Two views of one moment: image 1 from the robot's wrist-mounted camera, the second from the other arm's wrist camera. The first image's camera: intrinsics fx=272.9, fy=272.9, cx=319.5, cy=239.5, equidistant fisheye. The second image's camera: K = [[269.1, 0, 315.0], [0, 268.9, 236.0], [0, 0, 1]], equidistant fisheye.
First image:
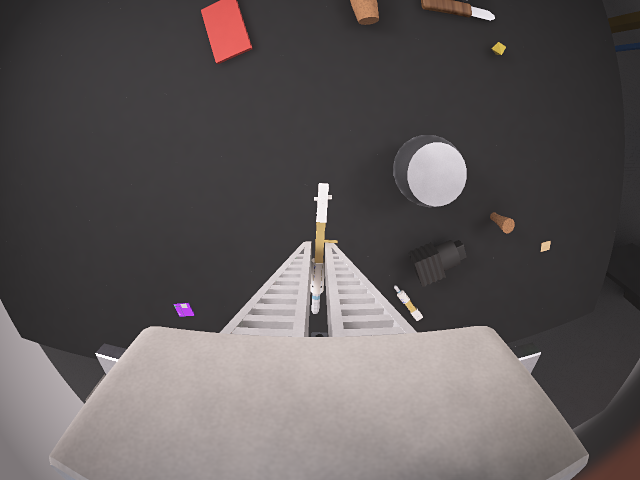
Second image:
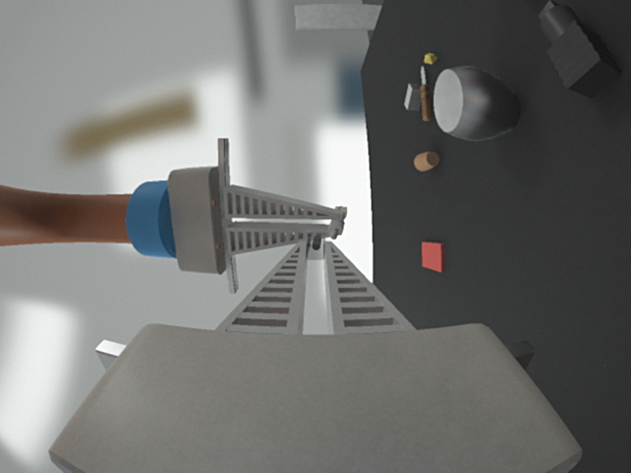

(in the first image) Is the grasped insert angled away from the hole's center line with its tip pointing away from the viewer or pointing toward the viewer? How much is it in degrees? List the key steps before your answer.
Tip at [315, 312]
50 mm back along its center line: [320, 226]
If it were straight, that would be at [314, 228]
The difference has a component of 2.3 px away from the viewer
At about 0.52 px/mm, that's 2.3 / 0.52 = 4.4 mm
Its rear end leans asin(4.4 / 50) = 5° that way, so its tip points toward the viewer
So: toward, 5 degrees
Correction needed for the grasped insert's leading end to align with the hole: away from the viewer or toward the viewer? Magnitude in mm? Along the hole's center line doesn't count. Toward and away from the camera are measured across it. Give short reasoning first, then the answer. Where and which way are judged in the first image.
The first image: tip at [315, 312], hole at [319, 336]
The second image: tip at [333, 237], hole at [317, 238]
Let g be the gap along the axis, d the offset away from the first image's camera, and s the offset to the right in the first image
s ≈ -2.5 mm
In the first image it looks 13.7 mm out along the axis: 0.78 g + 0.62 d + 0.01 s = 13.7
In the second image it looks 9.8 mm across the axis (right is positive): 0.98 d - 0.18 s = 9.8
Solving: g = 10.0 mm, d = 9.5 mm
So: toward, 9.5 mm
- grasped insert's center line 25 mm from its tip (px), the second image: [336, 225]
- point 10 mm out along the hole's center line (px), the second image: [318, 233]
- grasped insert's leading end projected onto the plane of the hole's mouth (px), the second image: [333, 242]
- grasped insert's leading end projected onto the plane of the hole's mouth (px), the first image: [315, 326]
